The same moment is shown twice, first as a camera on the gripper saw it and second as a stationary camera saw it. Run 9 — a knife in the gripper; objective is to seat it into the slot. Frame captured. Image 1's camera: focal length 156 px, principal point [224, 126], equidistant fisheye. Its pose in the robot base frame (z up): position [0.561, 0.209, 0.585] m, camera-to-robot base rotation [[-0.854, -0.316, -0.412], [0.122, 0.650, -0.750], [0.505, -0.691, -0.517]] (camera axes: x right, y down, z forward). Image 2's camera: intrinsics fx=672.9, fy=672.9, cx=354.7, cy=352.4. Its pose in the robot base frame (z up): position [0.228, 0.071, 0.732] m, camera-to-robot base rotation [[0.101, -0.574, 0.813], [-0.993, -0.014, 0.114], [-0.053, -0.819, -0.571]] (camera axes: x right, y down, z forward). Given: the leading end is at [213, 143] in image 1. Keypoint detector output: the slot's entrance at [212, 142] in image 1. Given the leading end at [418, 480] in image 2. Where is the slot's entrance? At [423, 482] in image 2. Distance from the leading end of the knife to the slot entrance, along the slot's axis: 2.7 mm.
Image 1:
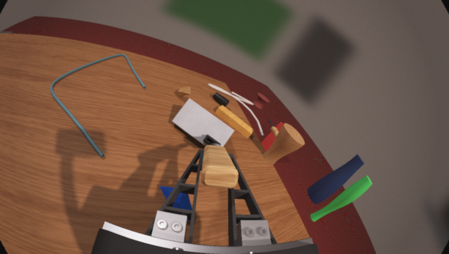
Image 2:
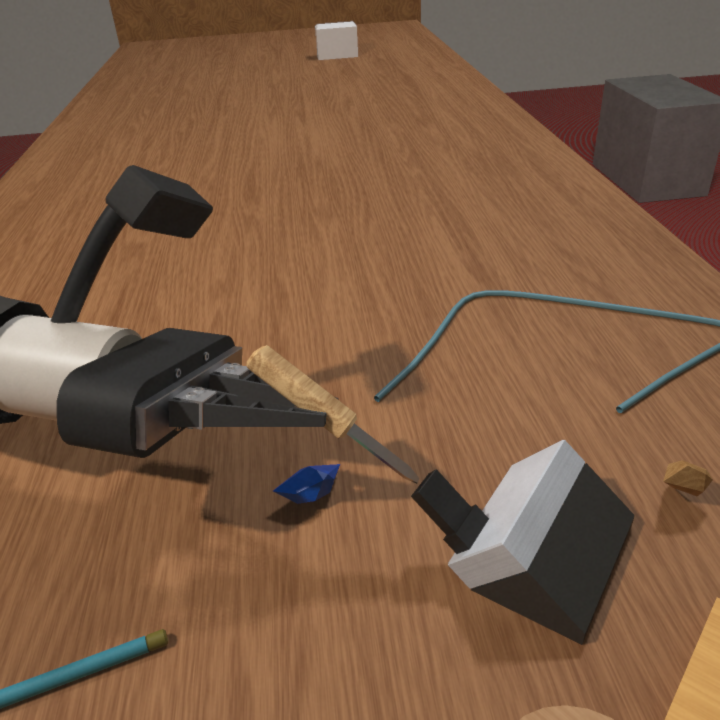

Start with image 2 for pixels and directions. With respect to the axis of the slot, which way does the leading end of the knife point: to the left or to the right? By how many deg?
10° right

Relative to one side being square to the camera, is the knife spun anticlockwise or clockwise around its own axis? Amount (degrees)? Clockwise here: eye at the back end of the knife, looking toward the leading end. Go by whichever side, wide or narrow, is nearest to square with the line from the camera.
25° clockwise

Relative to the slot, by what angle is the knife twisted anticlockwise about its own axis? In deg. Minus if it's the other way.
29

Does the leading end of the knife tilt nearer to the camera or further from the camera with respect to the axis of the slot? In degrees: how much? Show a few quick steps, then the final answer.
If it were straight, the knife would be seen about 79° from end-on
It's seen about 81° from end-on
Its back end leans 81 - 79 = 2° further from the camera, so its leading end points nearer to the camera
So: 2° nearer

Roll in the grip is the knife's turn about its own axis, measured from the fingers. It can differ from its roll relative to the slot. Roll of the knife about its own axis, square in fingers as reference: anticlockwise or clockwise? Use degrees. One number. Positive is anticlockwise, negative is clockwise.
1

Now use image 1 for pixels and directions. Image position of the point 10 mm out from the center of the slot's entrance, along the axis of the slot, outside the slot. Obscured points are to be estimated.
[212, 142]

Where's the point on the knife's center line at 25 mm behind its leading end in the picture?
[213, 147]

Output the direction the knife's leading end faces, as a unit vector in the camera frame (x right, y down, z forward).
[-0.10, -0.07, 0.99]

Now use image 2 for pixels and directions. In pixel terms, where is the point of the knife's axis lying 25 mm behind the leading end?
[381, 452]

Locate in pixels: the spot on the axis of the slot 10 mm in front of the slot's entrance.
[411, 468]

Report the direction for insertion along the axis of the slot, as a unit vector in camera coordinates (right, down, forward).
[0.68, 0.74, -0.01]

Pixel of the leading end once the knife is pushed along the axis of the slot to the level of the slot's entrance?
[421, 484]

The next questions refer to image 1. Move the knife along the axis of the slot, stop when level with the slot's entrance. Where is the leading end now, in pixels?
[213, 143]
